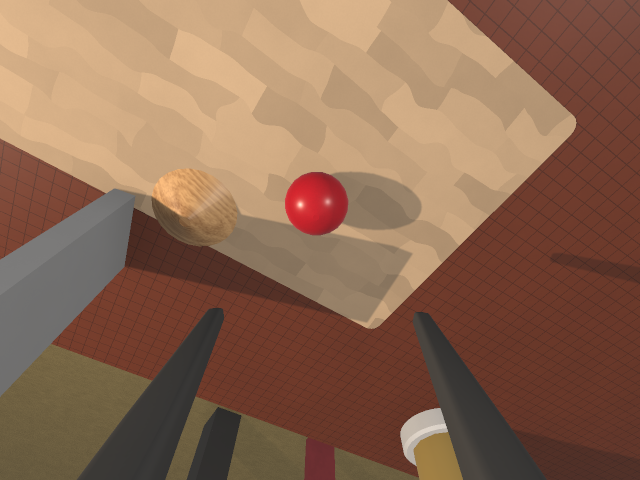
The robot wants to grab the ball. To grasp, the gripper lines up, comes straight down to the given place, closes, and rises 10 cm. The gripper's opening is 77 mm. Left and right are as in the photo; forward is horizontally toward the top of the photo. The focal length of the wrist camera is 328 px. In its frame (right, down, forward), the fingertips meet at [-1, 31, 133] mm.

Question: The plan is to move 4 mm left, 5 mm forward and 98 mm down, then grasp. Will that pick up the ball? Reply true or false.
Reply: true

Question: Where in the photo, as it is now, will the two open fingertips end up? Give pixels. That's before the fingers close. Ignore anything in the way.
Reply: [255, 206] and [372, 209]

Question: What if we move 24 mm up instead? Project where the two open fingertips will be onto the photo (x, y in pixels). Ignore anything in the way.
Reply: [205, 361] and [430, 365]

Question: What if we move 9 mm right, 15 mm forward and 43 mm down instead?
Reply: [260, 232] and [415, 235]
